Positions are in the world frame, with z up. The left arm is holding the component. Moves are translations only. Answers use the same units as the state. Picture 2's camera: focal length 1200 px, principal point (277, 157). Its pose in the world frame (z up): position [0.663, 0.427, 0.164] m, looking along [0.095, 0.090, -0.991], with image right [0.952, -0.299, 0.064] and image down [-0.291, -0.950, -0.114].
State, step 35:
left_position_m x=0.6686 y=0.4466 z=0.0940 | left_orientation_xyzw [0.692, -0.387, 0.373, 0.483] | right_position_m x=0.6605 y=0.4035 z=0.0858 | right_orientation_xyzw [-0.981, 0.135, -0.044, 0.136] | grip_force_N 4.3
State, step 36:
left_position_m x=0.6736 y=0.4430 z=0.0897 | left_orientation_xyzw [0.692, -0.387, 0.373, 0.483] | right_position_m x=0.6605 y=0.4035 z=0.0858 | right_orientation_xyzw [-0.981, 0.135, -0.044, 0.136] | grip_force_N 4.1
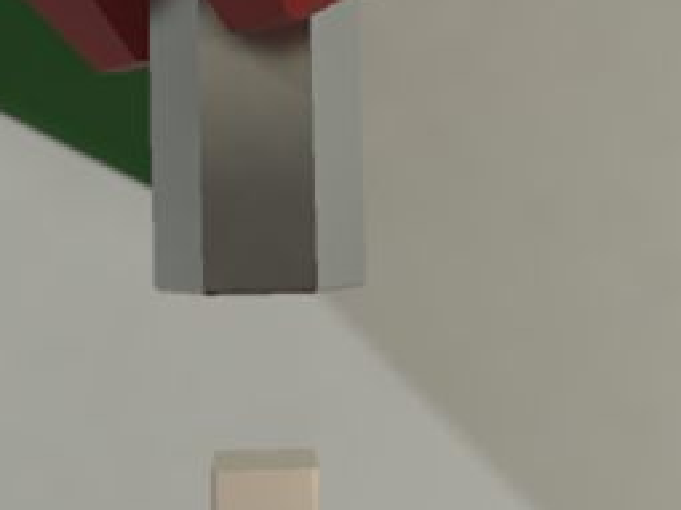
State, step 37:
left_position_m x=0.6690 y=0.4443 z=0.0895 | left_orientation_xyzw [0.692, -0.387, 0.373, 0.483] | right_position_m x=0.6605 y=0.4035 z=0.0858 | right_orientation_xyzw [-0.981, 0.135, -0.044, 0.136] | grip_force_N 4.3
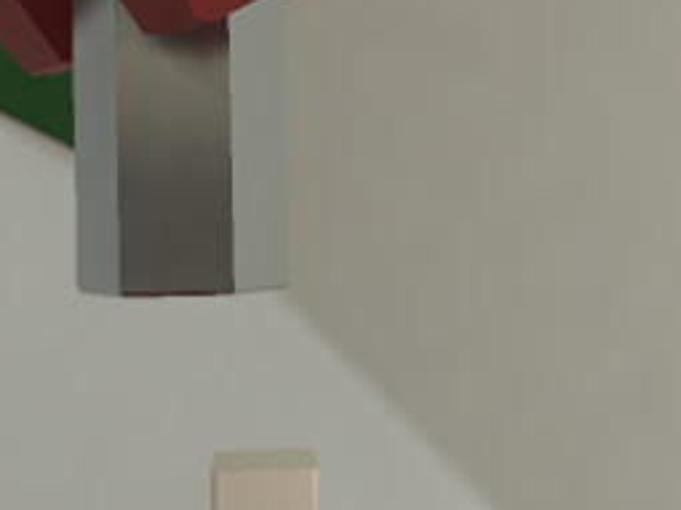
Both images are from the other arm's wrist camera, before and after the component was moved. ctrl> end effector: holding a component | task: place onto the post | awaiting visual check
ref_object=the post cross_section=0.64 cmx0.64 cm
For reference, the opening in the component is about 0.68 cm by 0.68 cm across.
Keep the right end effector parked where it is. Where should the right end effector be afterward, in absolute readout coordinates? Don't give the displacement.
x=0.6605 y=0.4035 z=0.0858

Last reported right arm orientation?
[-0.981, 0.135, -0.044, 0.136]
